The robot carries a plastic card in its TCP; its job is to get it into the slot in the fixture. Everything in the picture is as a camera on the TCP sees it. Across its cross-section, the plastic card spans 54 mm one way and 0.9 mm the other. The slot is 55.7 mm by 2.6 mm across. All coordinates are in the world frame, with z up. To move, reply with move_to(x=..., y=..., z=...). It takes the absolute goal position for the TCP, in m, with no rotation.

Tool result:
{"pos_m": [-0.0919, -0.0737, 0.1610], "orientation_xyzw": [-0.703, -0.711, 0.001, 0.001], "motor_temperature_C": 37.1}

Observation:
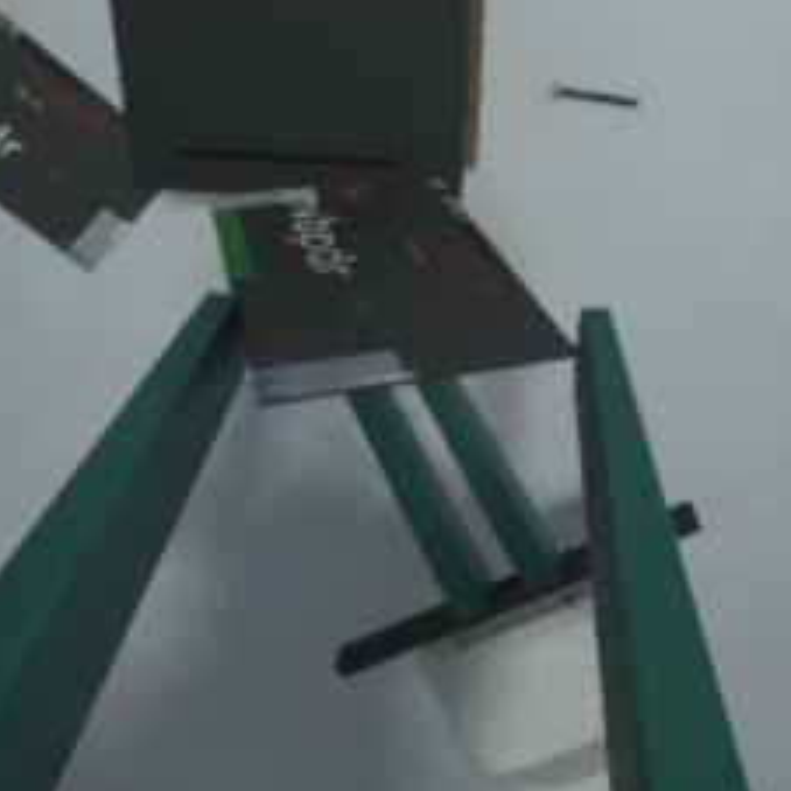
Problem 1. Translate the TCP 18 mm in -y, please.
move_to(x=-0.0919, y=-0.0917, z=0.1610)
